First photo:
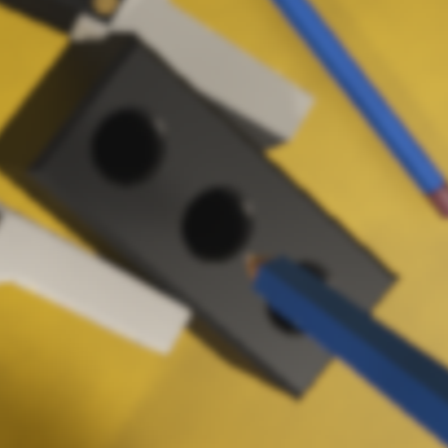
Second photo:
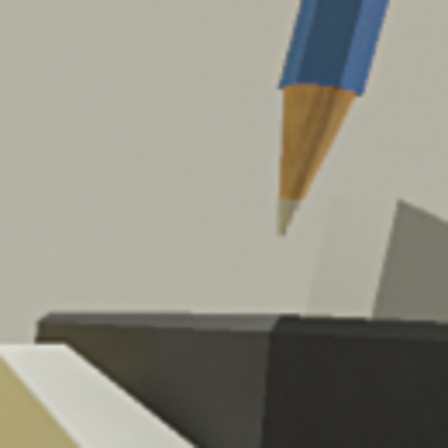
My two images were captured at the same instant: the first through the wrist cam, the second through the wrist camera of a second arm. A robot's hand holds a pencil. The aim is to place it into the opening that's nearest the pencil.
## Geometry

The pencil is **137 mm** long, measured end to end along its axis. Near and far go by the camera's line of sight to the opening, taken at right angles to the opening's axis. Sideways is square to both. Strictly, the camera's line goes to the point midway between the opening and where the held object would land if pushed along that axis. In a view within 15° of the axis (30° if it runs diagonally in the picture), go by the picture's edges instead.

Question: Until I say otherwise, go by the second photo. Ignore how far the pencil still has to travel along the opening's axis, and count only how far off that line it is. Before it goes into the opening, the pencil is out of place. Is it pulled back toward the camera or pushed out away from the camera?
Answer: Pushed out

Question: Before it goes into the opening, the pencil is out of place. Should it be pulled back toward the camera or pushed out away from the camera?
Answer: Pulled back

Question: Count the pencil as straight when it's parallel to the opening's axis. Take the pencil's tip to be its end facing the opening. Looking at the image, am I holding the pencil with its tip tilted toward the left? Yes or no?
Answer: Yes

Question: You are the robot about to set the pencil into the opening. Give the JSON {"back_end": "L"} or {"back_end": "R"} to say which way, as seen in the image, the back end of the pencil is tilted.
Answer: {"back_end": "R"}

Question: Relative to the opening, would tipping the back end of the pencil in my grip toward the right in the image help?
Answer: No
